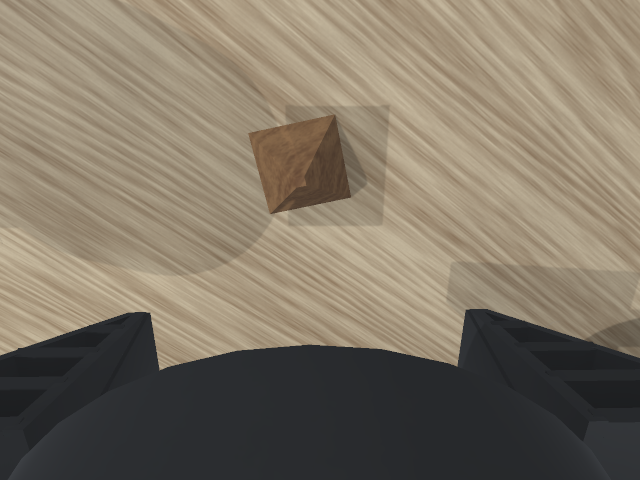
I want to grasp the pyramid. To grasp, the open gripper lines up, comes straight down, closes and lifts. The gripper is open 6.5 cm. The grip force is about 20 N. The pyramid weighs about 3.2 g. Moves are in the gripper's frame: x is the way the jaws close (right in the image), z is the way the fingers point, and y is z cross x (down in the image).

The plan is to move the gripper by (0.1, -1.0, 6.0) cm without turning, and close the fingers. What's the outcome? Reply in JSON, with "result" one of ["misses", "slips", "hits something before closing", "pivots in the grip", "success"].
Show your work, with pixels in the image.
Open fingertips: (207, 201) and (411, 200)
Their height above the table: 1.2 cm
Way in: clear.
The fingers overlap it by 0.6 cm from their tips.
They meet a corner or a slope.
That's too steep for friction to hold.
Answer: {"result": "slips"}

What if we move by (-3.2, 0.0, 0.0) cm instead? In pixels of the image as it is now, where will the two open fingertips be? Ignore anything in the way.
(2, 343) and (312, 339)

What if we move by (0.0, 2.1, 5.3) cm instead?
(209, 297) and (407, 295)

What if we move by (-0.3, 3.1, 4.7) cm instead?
(199, 335) and (398, 333)

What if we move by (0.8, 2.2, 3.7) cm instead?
(225, 328) and (441, 326)

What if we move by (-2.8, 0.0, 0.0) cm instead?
(22, 343) and (331, 339)

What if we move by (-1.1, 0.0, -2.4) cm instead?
(49, 427) and (439, 421)

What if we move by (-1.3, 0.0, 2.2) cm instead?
(129, 289) and (386, 287)
